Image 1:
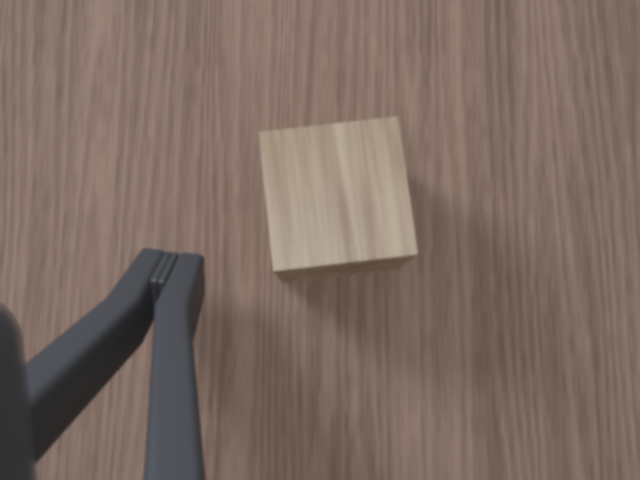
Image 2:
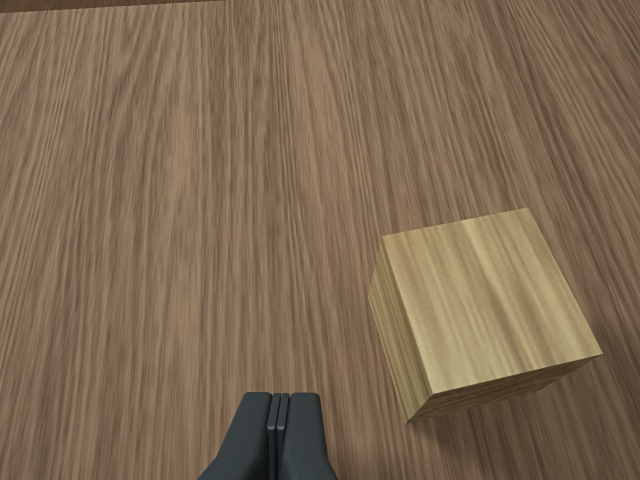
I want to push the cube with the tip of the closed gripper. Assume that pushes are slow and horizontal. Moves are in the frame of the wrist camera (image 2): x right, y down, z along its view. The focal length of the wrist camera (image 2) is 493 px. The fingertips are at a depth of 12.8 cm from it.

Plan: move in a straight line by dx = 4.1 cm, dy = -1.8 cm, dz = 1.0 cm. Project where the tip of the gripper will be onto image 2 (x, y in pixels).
(431, 343)

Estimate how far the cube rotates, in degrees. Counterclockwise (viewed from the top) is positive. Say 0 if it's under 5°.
0
